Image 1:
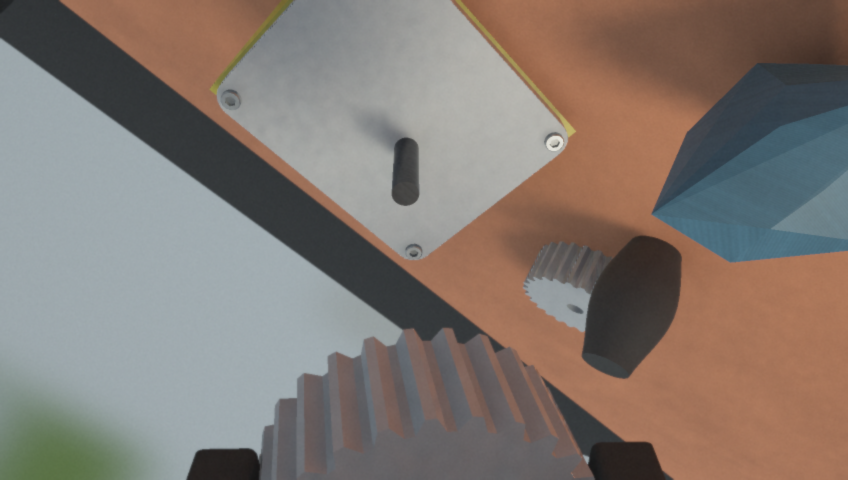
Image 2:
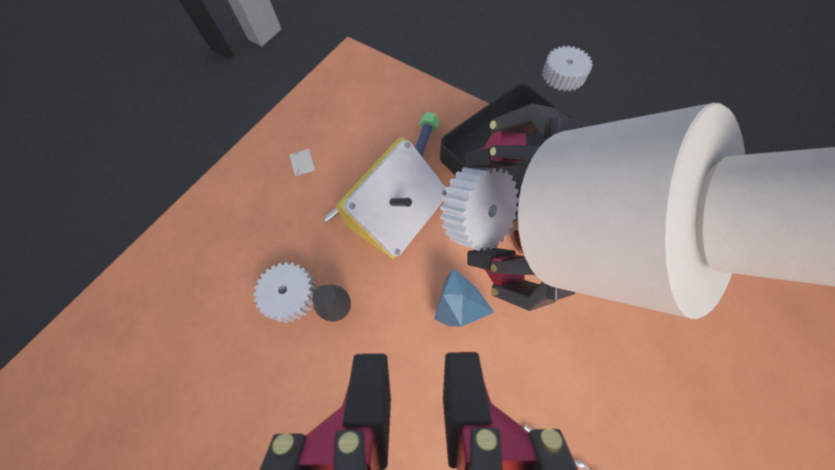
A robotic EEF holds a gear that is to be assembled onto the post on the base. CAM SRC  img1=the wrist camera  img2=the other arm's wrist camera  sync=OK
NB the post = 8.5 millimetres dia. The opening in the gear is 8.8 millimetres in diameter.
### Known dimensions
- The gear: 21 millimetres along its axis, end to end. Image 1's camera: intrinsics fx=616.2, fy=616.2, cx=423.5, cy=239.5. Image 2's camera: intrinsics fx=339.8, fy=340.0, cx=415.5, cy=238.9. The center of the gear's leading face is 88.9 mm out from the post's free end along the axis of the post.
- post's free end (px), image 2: (408, 202)
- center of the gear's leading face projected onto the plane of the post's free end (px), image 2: (406, 204)
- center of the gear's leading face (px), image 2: (469, 205)
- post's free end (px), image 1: (405, 194)
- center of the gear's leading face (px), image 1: (412, 448)
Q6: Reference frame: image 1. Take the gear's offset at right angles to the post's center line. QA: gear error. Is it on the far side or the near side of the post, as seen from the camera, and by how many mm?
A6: Far side, 2.4 mm
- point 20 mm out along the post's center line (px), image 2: (419, 202)
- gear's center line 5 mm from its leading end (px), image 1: (416, 469)
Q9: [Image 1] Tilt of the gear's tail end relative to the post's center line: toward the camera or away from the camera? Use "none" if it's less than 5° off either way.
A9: toward
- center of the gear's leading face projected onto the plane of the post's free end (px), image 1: (413, 200)
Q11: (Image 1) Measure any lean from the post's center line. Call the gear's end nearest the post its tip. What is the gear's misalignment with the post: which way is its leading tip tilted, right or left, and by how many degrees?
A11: Left, 9 degrees
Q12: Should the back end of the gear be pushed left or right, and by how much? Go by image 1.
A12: Left, 9°
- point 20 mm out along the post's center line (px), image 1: (404, 231)
